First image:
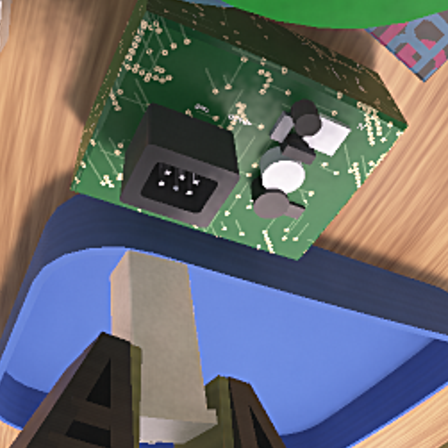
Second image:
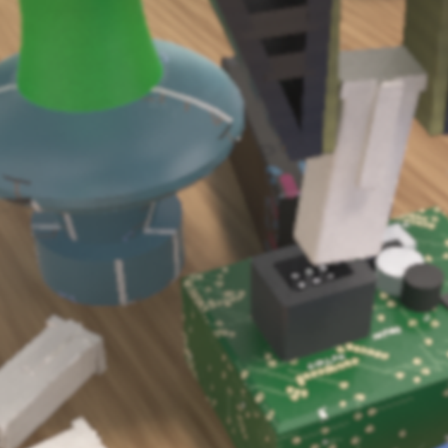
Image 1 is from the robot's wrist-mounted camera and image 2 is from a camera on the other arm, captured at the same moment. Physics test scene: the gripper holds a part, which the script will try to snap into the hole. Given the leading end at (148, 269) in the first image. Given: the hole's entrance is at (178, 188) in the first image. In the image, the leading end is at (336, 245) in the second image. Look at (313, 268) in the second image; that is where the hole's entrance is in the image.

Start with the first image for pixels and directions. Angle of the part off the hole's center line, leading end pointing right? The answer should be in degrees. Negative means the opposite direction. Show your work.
Leading end at (148, 269)
20 mm back along its center line: (158, 384)
If it were straight, that would be at (143, 381)
The difference has a component of 14.4 px right
At about 7.42 px/mm, that's 14.4 / 7.42 = 1.9 mm
Its rear end leans asin(1.9 / 20) = 5° that way, so its leading end points left
Final answer: -5

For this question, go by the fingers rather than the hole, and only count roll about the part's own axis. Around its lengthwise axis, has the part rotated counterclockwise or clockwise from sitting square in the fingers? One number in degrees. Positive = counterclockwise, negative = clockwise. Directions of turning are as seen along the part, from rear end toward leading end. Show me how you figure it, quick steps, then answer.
Across its leading end, its midline runs from (117, 262) to (178, 276)
Square in the fingers, that would run from (119, 260) to (176, 278)
So it's rolled about 6° counterclockwise
Final answer: 6

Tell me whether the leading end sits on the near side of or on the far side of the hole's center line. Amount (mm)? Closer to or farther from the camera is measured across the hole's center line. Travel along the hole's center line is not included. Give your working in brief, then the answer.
The first image: leading end at (148, 269), hole at (178, 188)
The second image: leading end at (336, 245), hole at (313, 268)
Let g be the gap along the axis, d the offset away from the first image's camera, and s the offset to the right in the first image
s ≈ -4.6 mm
In the first image it looks 12.7 mm out along the axis: 0.66 g + 0.75 d + 0.03 s = 12.7
In the second image it looks 3.4 mm out along the axis: 0.79 g - 0.39 d + 0.48 s = 3.4
Solving: g = 10.8 mm, d = 7.6 mm
Final answer: Far side, 7.6 mm

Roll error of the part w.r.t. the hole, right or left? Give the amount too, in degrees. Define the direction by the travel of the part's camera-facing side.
Right, 3°

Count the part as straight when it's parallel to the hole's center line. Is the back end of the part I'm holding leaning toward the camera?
No.

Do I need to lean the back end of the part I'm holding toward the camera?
Yes.

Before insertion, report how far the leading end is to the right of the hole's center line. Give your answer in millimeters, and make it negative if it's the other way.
-4.6

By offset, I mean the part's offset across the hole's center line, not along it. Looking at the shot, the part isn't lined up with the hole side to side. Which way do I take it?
Right
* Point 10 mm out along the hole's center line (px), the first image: (179, 233)
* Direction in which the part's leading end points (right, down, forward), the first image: [-0.08, -0.68, 0.73]
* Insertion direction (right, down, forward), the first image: [0.02, -0.64, 0.76]
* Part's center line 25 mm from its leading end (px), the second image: (370, 78)
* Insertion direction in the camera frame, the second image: [0.05, 0.70, 0.71]
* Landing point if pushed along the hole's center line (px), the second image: (331, 304)
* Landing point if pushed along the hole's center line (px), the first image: (150, 221)

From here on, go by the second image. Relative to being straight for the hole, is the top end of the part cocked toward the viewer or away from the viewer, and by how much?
Away from the viewer, 3°

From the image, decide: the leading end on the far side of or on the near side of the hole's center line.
Near side
